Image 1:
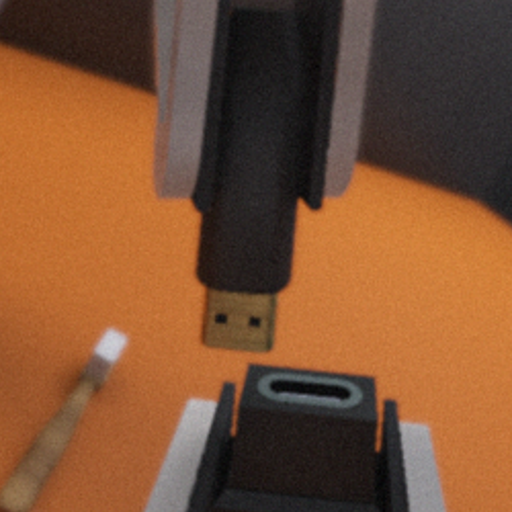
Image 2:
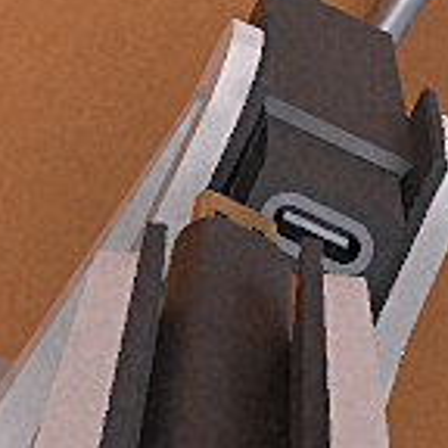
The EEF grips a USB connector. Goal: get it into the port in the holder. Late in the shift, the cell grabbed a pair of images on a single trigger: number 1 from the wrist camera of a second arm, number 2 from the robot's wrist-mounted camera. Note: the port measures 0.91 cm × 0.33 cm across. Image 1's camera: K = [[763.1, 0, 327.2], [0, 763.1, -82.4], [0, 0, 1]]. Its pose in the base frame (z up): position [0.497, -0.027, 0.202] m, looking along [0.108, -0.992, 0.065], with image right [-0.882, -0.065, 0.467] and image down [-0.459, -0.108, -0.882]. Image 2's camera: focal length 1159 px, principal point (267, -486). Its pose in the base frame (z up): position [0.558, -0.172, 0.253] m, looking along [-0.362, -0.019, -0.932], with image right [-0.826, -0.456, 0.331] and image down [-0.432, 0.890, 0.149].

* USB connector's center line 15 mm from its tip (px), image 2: (226, 326)
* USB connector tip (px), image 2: (235, 215)
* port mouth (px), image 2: (316, 234)

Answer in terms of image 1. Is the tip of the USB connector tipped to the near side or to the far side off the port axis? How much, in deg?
0°

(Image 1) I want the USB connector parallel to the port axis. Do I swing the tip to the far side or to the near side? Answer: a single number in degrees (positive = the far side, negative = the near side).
0
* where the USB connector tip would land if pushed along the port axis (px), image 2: (237, 192)
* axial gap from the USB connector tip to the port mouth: 3.6 mm
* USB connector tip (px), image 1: (236, 346)
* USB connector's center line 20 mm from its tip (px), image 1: (253, 161)
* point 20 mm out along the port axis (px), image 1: (326, 202)

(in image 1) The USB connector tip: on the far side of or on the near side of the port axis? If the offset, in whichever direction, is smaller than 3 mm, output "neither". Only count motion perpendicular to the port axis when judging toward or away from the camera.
neither

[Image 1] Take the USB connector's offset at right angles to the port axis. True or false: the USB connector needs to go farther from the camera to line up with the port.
False
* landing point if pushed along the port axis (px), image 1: (233, 380)
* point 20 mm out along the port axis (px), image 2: (320, 390)

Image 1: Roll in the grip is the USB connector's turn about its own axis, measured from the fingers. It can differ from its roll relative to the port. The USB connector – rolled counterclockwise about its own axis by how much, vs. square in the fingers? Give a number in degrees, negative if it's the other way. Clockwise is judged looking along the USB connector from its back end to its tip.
-20
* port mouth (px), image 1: (310, 390)
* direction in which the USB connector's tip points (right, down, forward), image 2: [0.03, 0.01, 1.00]

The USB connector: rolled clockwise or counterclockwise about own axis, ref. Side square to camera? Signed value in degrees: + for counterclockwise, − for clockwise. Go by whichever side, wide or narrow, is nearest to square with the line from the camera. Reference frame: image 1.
-6
